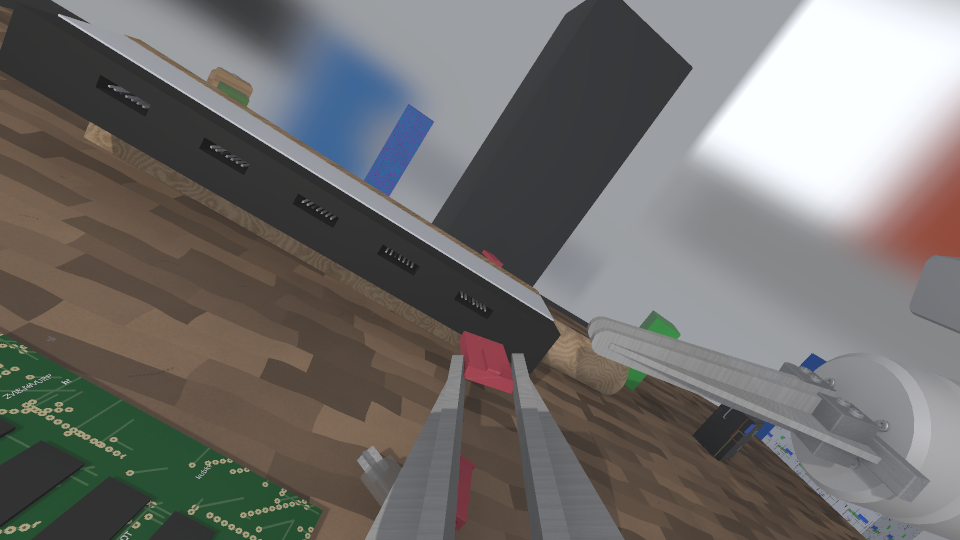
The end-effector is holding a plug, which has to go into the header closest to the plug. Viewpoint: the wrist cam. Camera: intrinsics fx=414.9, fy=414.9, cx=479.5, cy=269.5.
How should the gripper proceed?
Swing the plug's tail end 2.8° left and 2.9° toward the camera, pivoting on its tip. Roll it 9.0° clockwise, as seen from its tail end. Move the plug 1.0 mm left and 9.2 mm toward the camera. Then guide it straight in.
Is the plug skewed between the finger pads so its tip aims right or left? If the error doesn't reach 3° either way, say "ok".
left
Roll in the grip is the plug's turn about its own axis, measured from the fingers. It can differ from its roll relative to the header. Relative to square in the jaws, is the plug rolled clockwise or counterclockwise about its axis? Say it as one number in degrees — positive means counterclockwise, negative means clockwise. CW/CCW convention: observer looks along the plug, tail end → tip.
-26.7
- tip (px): (481, 342)
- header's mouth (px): (473, 305)
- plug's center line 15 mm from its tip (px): (486, 362)
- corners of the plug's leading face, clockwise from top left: (464, 330), (502, 344), (497, 353), (459, 339)
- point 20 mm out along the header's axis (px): (476, 325)
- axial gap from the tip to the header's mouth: 16.6 mm
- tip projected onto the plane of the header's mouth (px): (478, 324)
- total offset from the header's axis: 9.2 mm
